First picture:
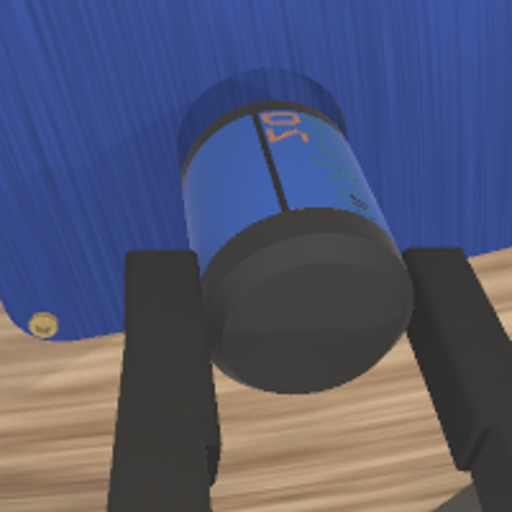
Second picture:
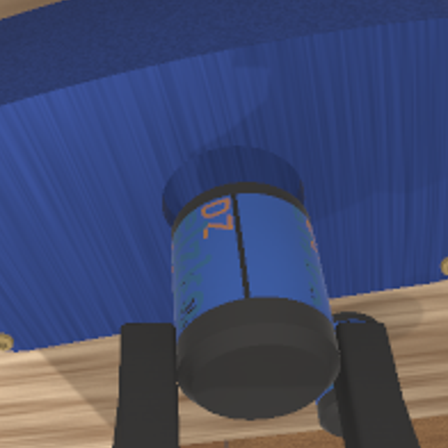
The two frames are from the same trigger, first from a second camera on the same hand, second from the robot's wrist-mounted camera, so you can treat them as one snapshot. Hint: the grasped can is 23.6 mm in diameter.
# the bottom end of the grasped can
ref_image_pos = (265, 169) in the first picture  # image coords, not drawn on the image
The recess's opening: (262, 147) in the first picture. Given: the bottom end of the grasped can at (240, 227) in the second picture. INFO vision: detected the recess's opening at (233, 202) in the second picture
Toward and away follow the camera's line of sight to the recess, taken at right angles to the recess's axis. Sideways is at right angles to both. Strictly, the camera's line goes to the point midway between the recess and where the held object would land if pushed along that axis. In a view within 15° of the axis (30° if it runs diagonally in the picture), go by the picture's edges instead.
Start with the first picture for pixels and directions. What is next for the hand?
It's lined up and straight, so push it straight in.
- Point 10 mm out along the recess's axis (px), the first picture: (274, 185)
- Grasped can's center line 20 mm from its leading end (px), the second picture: (252, 318)
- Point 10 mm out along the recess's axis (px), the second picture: (239, 242)
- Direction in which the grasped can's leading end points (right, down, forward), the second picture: [-0.01, -0.84, 0.55]
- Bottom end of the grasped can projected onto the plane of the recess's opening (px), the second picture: (237, 202)
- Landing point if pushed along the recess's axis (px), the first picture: (258, 146)
